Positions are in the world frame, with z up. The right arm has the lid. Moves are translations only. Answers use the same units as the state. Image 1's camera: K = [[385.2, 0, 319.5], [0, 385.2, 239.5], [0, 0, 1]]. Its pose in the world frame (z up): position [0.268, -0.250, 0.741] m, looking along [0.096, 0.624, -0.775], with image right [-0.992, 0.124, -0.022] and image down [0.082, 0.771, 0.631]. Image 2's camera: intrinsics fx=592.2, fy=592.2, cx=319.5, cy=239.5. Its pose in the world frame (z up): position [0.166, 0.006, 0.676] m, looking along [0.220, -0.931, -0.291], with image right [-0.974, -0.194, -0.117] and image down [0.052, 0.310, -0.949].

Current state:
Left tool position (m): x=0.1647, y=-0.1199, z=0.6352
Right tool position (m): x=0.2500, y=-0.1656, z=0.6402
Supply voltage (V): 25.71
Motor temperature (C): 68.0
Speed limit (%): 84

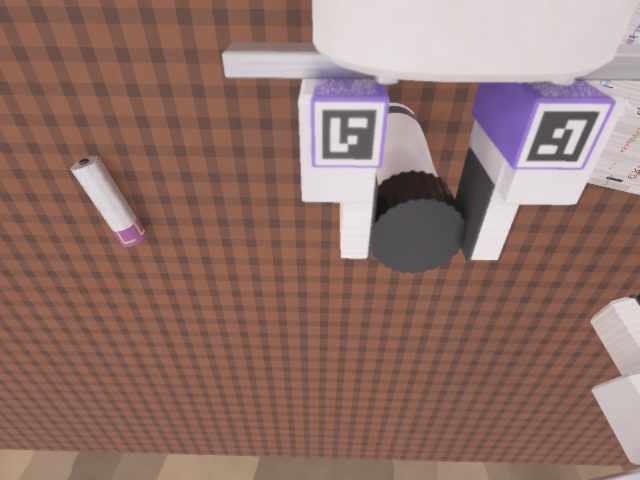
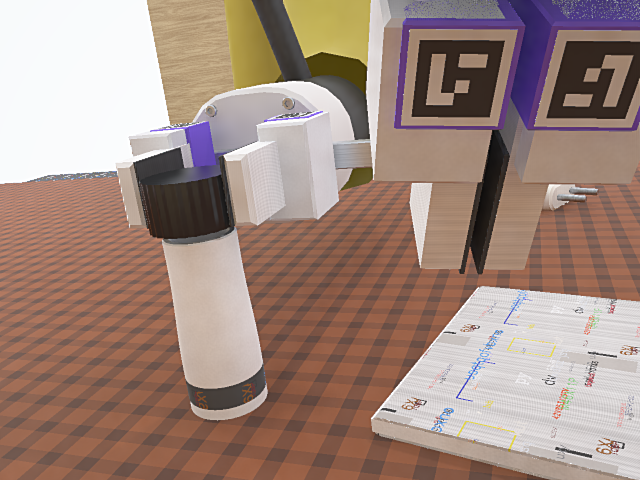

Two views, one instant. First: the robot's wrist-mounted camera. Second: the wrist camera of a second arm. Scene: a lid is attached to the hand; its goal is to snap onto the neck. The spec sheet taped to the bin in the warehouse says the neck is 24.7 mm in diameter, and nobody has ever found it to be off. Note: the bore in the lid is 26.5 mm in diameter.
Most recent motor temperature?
68.0 C
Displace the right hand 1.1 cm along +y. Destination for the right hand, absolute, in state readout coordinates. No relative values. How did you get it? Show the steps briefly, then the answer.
Now at x=0.2500, y=-0.1656, z=0.6402
Move by x=0.0000, y=0.0110, z=0.0000
x: 0.2500 + 0.0000 = 0.2500
y: -0.1656 + 0.0110 = -0.1546
z: 0.6402 + 0.0000 = 0.6402
Answer: x=0.2500, y=-0.1546, z=0.6402
